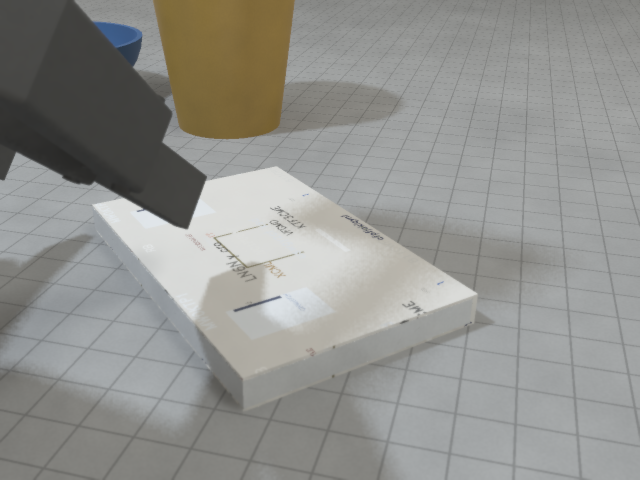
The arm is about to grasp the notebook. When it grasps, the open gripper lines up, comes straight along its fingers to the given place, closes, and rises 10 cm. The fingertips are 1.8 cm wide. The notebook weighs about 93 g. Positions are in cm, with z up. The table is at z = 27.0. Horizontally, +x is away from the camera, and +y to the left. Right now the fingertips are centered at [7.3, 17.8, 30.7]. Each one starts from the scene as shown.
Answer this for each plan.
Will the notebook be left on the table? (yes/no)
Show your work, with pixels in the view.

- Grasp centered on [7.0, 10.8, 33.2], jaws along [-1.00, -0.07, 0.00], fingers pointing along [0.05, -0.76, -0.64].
Open fingertips: [300, 80] and [313, 151]
Their height above the table: 6.2 cm
Way in: clear.
Between the pads: nothing. They close 5.7 cm to the side of it.
Answer: yes

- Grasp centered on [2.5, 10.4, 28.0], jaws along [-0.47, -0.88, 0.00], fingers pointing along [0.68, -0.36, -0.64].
Open fingertips: [210, 297] and [436, 367]
Their height above the table: 1.0 cm
Way in: a finger hits the notebook at [185, 312].
Answer: yes
